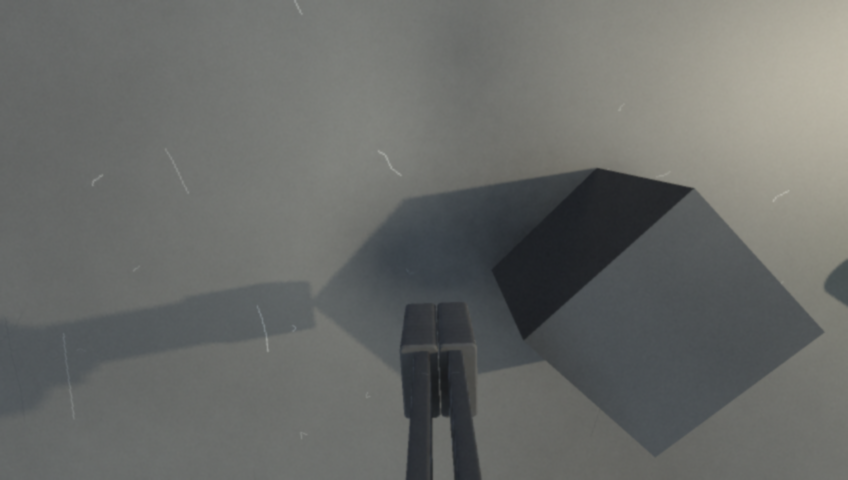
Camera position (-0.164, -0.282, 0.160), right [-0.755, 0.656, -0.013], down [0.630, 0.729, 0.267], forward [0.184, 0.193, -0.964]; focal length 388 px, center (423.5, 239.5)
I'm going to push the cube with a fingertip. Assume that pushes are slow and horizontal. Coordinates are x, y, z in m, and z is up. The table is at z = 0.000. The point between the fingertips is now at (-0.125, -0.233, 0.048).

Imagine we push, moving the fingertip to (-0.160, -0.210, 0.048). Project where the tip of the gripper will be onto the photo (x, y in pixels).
(568, 319)

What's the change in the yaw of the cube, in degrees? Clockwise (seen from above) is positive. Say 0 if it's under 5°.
0

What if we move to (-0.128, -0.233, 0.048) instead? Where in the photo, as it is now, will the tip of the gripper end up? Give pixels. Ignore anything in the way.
(445, 327)

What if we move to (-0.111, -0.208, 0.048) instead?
(454, 409)

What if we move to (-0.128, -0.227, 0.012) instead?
(451, 295)

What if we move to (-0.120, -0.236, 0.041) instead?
(421, 326)

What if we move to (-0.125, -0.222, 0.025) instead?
(455, 324)

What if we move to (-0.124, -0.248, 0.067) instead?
(399, 334)

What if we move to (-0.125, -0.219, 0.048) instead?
(464, 362)
